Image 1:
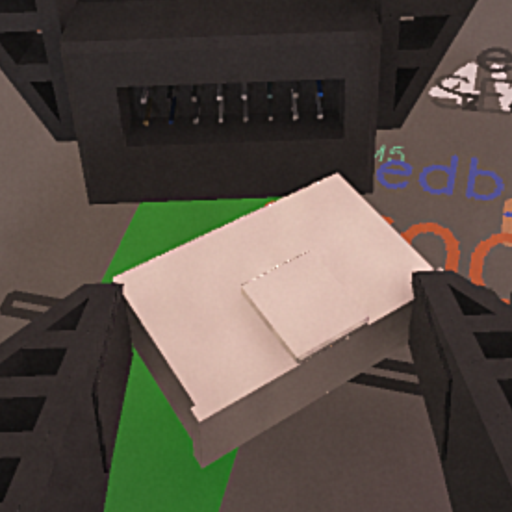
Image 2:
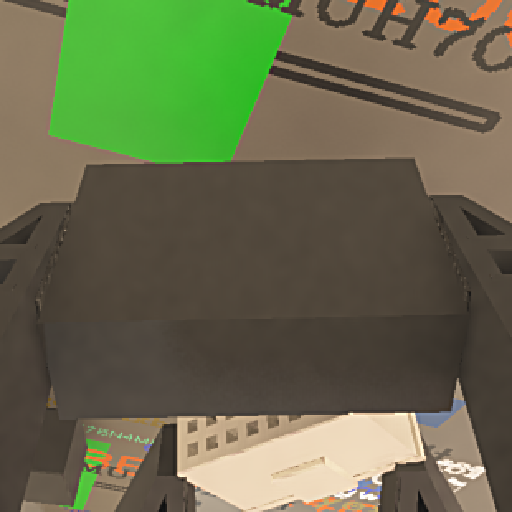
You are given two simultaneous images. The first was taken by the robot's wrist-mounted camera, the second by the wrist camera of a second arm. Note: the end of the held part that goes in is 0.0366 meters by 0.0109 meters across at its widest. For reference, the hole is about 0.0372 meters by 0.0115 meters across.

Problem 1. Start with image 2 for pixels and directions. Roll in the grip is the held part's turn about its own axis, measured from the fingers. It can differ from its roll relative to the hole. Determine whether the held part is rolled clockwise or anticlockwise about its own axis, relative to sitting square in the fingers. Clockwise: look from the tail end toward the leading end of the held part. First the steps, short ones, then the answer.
Across its leading end, its midline runs from (259, 382) to (264, 444)
Square in the fingers, that would run from (260, 382) to (262, 444)
So it's rolled about 4° clockwise
Answer: clockwise
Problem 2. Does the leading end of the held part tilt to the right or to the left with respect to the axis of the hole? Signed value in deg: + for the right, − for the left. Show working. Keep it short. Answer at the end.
Leading end at (261, 412)
20 mm back along its center line: (317, 450)
If it were straight, that would be at (262, 481)
The difference has a component of 55.8 px to the right
At about 5.32 px/mm, that's 55.8 / 5.32 = 10.5 mm
Its tail end leans asin(10.5 / 20) = 32° that way, so its leading end points to the left
Answer: -32
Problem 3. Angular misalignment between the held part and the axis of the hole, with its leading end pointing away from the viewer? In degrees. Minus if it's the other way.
-13
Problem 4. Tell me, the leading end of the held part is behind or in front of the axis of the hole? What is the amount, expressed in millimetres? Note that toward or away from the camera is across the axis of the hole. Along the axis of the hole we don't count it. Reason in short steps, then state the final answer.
Image 2: leading end at (261, 412), hole at (262, 341)
Image 1: leading end at (231, 245), hole at (232, 113)
Let g be the gap along the axis, d the offset away from image 2's camera, and s the offset to the right in image 2
s ≈ -0.3 mm
In image 2 it looks 11.6 mm out along the axis: 0.66 g - 0.76 d = 11.6
In image 1 it looks 19.1 mm out along the axis: 0.5 g + 0.86 d - 0.08 s = 19.1
Solving: g = 25.8 mm, d = 7.2 mm
Answer: behind, 7.2 mm
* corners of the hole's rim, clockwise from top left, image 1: (115, 87), (345, 78), (343, 138), (124, 146)
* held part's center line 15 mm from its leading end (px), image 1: (290, 319)
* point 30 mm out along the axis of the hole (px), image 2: (263, 465)
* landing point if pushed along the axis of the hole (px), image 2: (259, 305)
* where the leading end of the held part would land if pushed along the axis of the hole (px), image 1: (233, 149)
